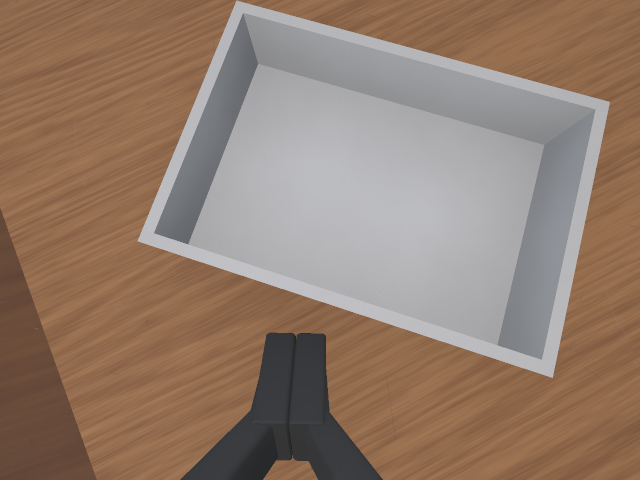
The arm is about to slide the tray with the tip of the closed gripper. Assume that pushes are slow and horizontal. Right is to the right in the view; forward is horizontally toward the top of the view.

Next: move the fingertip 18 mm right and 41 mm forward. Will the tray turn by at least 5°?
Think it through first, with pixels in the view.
The push goes from [297, 355] to [347, 239].
In the view, it goes mostly up.
The center of mass is at [370, 189].
The push's line passes through the center of mass.
Pushing up, through the center of mass, slides it with almost no turn.
Answer: No

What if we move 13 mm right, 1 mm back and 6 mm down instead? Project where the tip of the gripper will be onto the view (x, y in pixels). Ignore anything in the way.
[334, 354]

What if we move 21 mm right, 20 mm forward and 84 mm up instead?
[418, 299]
